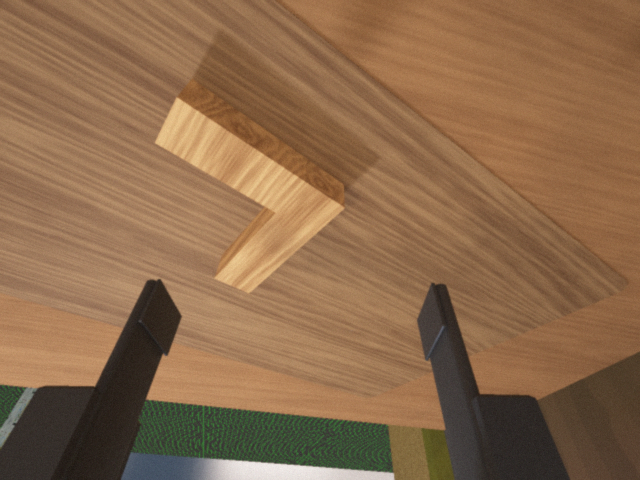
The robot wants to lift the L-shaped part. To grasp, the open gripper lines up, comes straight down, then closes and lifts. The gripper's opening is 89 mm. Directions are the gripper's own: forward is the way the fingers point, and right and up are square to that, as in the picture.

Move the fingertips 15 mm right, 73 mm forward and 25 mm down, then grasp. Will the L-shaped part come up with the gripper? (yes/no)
no

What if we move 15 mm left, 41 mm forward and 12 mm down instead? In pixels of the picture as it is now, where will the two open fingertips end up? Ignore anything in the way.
(178, 239) and (367, 242)

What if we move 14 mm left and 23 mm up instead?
(101, 254) and (392, 258)
